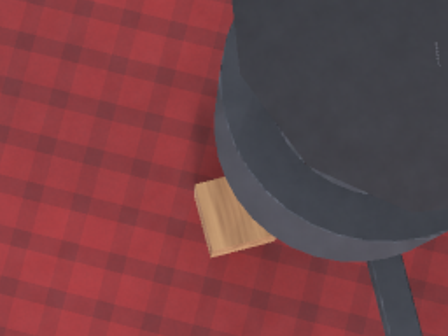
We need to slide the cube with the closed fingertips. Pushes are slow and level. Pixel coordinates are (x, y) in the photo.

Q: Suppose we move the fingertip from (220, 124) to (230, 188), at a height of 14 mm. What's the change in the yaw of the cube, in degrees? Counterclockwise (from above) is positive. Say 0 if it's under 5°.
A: 0
